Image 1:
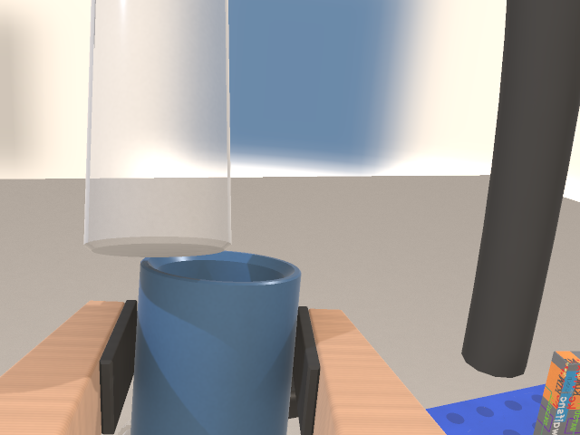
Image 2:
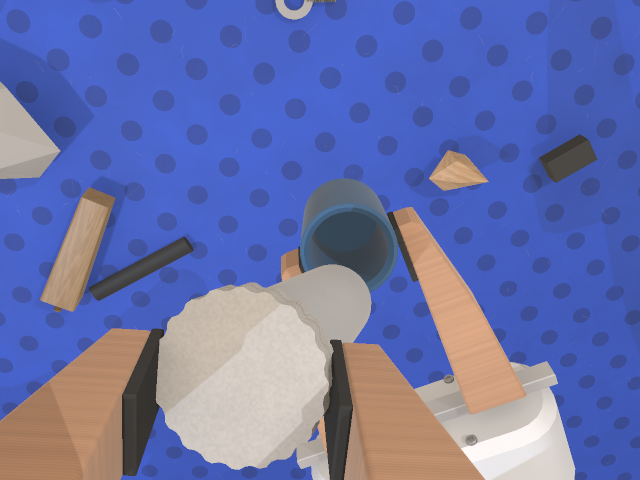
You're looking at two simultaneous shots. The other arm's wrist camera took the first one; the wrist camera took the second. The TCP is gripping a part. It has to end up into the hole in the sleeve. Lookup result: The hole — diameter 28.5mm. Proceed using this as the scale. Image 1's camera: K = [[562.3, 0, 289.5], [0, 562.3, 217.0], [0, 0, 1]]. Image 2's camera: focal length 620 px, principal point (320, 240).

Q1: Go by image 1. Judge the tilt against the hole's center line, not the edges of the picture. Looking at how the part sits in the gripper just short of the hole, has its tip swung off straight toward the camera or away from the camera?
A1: Its tip has swung 17° toward the camera.
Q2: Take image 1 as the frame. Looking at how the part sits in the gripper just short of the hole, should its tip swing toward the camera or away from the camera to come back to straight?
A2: Its tip should swing 17° away from the camera.
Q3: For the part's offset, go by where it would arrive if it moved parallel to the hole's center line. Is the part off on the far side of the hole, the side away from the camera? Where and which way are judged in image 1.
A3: No
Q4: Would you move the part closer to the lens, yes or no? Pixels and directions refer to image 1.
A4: No
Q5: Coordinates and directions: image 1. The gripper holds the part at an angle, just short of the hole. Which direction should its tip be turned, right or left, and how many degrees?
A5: Left, 4 degrees
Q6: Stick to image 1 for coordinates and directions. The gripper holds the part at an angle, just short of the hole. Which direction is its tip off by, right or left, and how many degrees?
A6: Right, 4 degrees
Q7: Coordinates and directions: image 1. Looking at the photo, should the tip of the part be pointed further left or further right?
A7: It should be pointed further left.
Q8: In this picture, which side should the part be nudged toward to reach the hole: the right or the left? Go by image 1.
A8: It should be nudged toward the right.
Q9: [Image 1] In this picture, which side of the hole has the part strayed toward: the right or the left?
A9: It has strayed toward the left.
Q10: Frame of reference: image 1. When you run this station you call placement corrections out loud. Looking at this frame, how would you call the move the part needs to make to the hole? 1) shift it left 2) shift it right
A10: 2
